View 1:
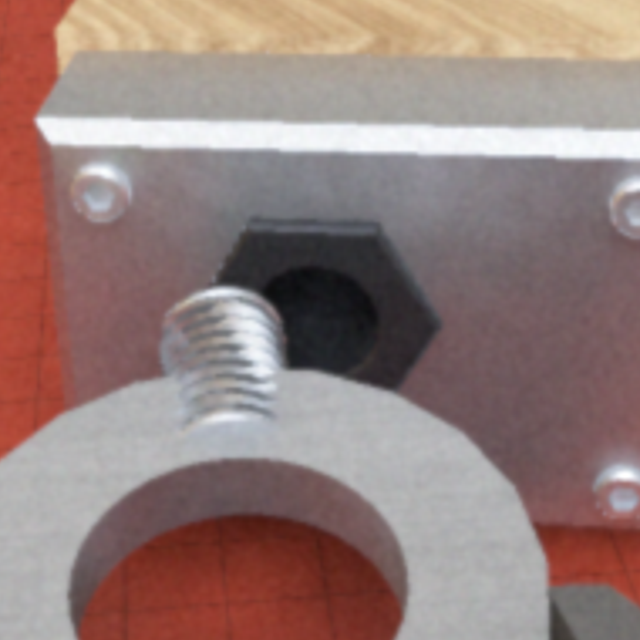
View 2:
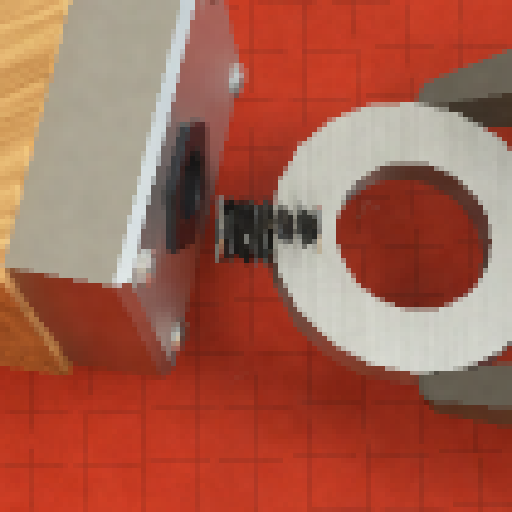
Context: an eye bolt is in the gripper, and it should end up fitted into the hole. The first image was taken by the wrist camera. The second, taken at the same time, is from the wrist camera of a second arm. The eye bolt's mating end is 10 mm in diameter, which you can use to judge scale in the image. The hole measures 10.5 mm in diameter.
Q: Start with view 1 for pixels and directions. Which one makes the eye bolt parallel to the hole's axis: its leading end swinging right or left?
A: Right
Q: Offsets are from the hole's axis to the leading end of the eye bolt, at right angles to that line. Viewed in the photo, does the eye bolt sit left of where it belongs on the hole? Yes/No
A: Yes
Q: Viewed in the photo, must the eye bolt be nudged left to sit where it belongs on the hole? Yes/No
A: No
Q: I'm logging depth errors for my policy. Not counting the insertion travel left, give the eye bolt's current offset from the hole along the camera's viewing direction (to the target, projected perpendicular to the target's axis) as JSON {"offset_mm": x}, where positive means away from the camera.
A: {"offset_mm": -0.6}
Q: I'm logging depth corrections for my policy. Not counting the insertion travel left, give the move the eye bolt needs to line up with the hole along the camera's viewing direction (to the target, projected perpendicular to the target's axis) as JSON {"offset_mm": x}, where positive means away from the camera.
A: {"offset_mm": 0.6}
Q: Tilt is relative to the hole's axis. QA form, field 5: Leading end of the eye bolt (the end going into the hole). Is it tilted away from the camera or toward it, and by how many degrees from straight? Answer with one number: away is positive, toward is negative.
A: -9°
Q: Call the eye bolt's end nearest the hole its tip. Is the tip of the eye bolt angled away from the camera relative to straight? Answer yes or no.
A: no
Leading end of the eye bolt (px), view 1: (221, 331)
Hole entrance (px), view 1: (314, 325)
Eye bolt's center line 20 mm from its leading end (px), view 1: (234, 522)
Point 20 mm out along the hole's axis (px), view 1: (284, 465)
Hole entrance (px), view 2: (191, 186)
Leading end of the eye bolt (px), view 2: (217, 229)
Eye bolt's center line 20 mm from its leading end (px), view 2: (356, 239)
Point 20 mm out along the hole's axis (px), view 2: (328, 210)
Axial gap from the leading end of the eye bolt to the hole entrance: 5.5 mm
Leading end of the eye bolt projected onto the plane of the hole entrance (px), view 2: (179, 223)
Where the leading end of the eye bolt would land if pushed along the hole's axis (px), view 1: (232, 297)
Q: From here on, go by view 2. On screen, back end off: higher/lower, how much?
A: Higher, 5°
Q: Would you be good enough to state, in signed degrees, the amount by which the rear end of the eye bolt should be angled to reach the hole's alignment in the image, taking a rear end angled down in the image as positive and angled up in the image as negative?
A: +5°
